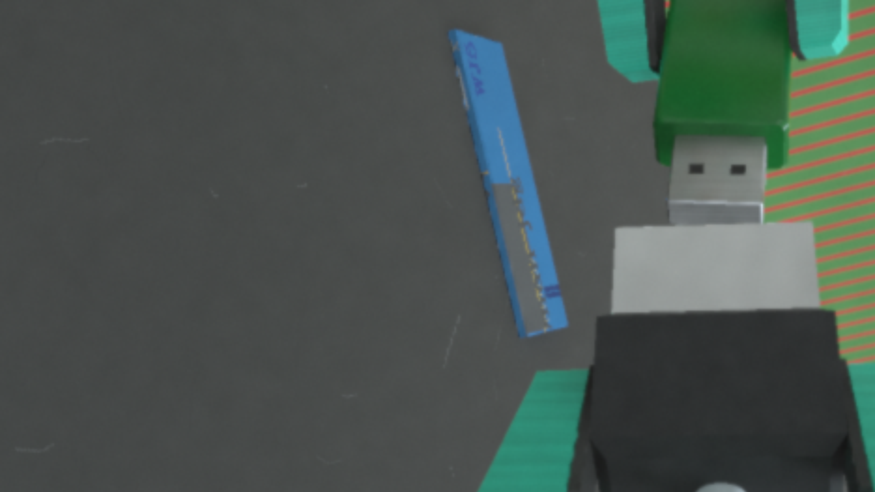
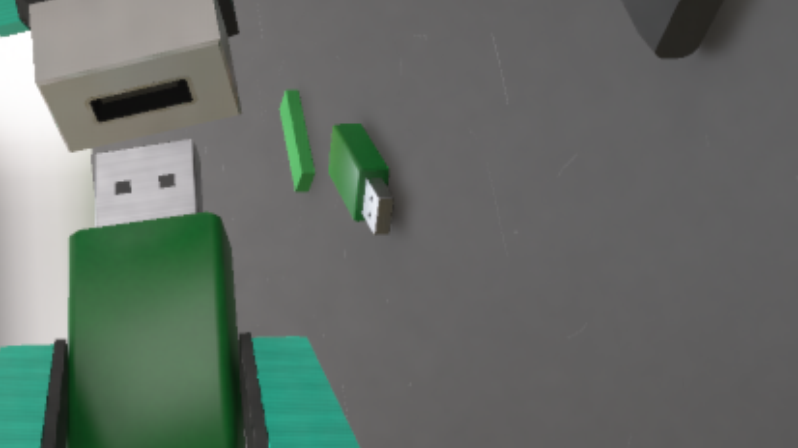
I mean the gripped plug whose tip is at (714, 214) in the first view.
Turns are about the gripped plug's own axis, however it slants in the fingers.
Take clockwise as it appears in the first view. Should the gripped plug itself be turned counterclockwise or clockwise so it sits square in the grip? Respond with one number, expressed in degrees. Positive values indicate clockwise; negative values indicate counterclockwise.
-11
